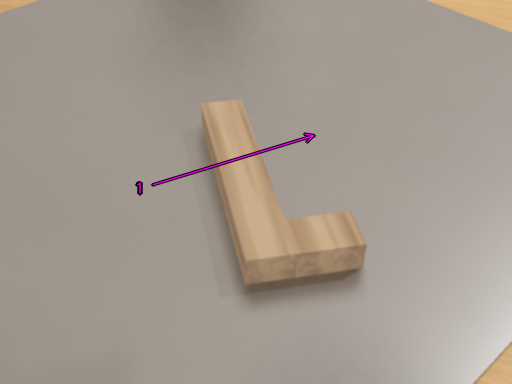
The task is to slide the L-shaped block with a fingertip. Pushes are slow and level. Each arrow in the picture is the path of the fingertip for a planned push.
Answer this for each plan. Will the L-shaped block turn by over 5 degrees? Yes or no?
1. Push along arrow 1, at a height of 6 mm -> Yes
